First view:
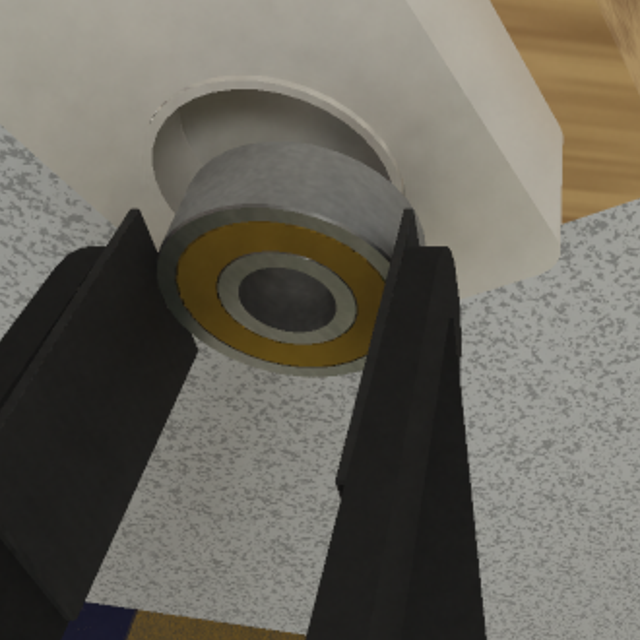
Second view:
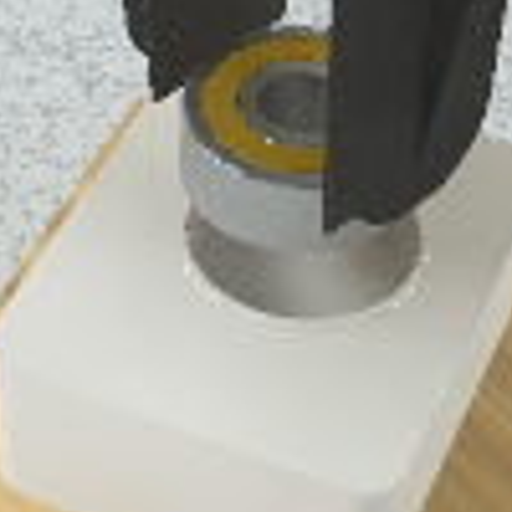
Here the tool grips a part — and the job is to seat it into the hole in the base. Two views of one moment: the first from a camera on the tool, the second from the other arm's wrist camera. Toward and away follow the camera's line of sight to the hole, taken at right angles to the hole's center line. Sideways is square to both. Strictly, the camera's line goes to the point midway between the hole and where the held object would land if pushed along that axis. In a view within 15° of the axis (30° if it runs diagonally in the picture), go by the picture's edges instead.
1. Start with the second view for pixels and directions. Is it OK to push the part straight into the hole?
Not yet. Move the part 2.0 mm to the right and 5.4 mm toward the viewer. Then slide it straight in.
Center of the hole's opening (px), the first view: [276, 189]
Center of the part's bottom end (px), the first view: [307, 236]
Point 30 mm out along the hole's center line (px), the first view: [214, 359]
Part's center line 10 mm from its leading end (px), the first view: [291, 290]
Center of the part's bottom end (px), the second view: [295, 168]
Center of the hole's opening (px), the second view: [303, 231]
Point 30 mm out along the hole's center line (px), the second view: [322, 61]
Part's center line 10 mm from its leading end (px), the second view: [301, 113]
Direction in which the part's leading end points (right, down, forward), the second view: [0.01, 0.63, 0.77]
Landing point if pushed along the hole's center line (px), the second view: [291, 202]
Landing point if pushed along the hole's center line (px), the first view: [317, 205]
